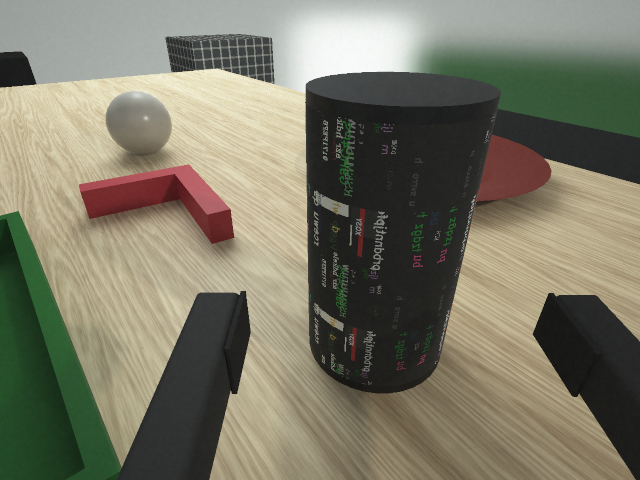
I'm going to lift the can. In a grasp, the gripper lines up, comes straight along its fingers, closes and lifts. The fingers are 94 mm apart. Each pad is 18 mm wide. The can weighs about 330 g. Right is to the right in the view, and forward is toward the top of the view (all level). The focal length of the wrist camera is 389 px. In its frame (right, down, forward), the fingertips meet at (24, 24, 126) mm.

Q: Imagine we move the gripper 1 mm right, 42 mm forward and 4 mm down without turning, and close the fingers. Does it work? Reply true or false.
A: true

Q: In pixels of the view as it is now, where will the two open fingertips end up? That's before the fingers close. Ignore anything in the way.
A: (267, 252) and (490, 253)
